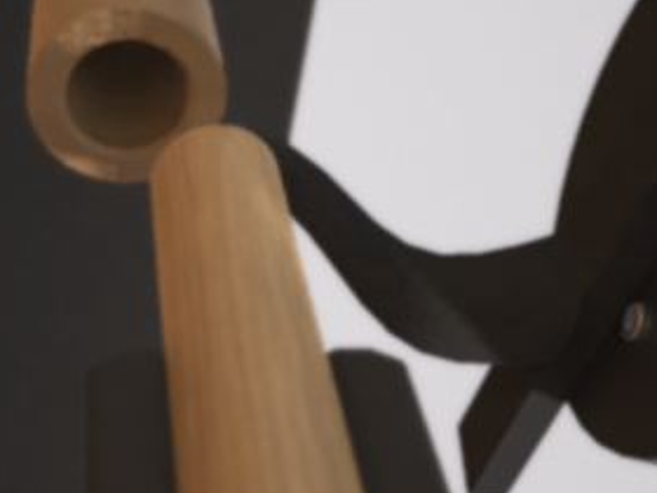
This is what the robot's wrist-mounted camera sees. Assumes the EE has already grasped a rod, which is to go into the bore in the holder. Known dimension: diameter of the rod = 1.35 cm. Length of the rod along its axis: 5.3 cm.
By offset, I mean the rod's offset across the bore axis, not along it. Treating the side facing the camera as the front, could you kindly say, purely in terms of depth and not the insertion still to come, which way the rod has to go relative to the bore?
Toward the front

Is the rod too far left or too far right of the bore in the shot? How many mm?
Right, 8 mm

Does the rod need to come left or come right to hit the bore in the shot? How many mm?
Left, 8 mm

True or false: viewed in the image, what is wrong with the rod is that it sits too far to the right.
True
